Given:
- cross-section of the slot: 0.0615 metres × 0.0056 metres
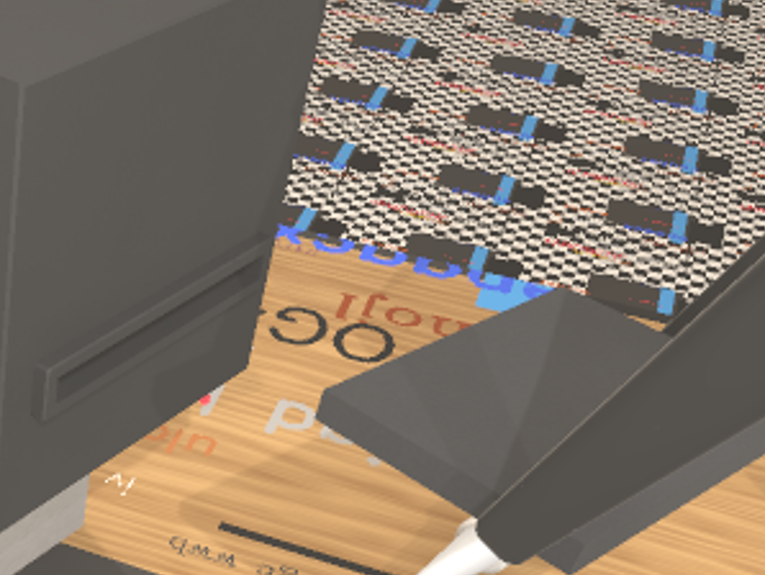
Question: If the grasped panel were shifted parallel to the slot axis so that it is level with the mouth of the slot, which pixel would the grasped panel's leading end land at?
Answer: [183, 230]

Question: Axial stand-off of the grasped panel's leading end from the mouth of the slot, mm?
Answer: 50.9 mm

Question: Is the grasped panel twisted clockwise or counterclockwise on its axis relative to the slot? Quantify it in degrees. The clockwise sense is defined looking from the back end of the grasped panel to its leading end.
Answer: 4 deg clockwise

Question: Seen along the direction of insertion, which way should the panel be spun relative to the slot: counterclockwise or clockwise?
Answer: It should be spun counterclockwise.

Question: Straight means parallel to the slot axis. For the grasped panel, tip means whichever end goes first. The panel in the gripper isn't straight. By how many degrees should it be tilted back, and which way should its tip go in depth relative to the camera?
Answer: 7°, tip toward the camera

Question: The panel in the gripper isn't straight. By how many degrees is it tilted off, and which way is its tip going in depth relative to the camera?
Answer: 7°, tip away from the camera

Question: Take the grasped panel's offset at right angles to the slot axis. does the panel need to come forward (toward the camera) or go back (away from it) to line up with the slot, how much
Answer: back, 10.1 mm

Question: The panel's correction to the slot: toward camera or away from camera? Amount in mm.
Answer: Away from camera, 10.1 mm.

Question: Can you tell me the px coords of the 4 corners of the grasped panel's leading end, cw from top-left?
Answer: [322, 388], [562, 284], [550, 312], [313, 418]

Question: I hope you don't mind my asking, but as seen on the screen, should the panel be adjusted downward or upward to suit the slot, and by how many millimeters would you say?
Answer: Downward, 15.9 mm

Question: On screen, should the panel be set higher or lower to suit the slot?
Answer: lower

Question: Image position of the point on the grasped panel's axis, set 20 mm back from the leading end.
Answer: [558, 407]

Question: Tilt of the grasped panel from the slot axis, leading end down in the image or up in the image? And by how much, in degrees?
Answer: 4 deg up

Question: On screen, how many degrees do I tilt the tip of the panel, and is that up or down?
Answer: 4°, down

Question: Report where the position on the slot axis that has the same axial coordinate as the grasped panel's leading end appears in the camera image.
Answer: [411, 445]

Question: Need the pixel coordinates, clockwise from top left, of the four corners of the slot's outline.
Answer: [57, 377], [264, 253], [259, 279], [55, 404]

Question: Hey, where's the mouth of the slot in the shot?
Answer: [165, 324]

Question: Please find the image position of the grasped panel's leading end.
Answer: [445, 347]
